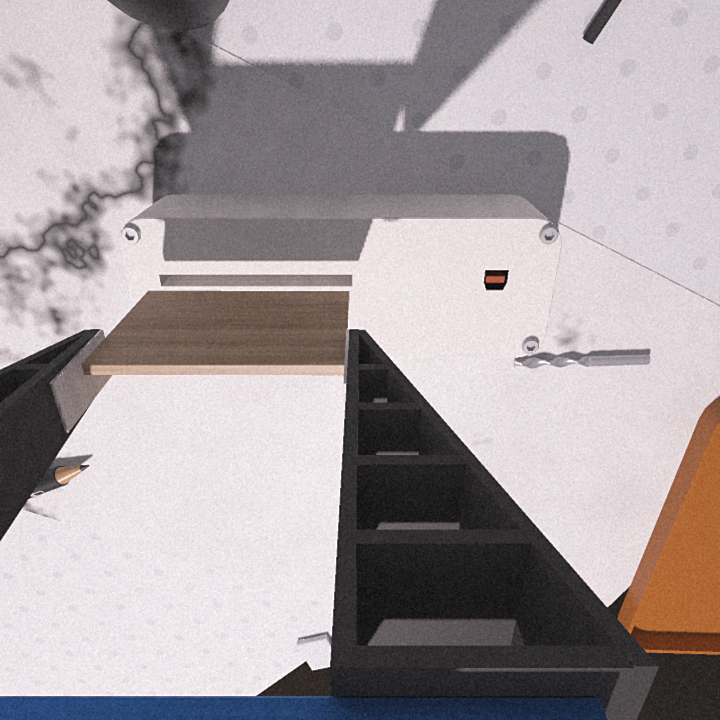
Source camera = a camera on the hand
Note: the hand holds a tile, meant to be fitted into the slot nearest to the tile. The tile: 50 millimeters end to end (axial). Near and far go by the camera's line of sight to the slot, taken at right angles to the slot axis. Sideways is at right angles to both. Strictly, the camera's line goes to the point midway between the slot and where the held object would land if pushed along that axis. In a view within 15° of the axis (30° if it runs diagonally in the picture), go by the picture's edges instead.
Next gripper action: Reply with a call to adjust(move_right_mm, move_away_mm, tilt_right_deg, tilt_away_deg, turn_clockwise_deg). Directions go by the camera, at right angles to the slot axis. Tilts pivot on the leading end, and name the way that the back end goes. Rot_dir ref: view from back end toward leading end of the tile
adjust(0.1, 0.0, 0, 0, 0)
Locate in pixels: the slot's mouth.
[256, 280]
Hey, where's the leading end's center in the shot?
[249, 294]
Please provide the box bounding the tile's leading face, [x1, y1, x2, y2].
[148, 290, 349, 299]
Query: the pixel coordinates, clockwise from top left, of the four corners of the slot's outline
[158, 274], [352, 274], [352, 286], [161, 286]
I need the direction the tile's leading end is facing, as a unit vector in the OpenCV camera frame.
[0.00, -0.49, 0.87]
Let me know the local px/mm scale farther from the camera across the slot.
2.6
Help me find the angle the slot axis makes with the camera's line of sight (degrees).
23°
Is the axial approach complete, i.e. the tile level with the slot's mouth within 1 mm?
No
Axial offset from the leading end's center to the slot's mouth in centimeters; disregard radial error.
1.3 cm
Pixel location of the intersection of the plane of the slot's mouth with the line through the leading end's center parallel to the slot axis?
[256, 280]
